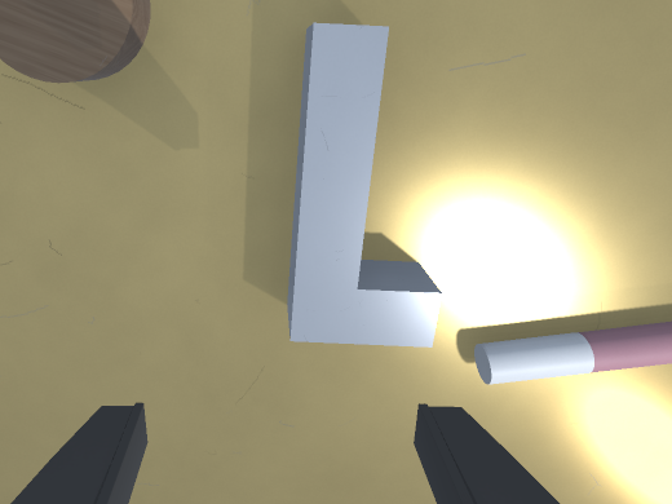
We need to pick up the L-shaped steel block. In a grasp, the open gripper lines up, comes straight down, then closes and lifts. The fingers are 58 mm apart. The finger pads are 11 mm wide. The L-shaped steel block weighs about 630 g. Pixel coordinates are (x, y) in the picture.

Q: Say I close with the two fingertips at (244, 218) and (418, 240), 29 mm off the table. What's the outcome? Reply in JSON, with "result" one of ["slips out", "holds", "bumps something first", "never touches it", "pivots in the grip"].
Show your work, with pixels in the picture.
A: Way in: clear.
Between the pads: nothing. They close 2 mm short of it.
Answer: {"result": "never touches it"}
